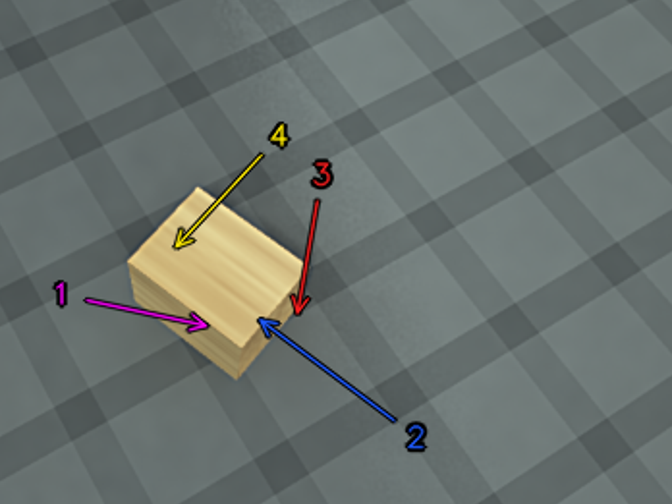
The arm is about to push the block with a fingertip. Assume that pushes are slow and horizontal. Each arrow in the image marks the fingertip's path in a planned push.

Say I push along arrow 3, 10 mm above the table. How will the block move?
It slides, and turns clockwise by about 40° (seen from above).
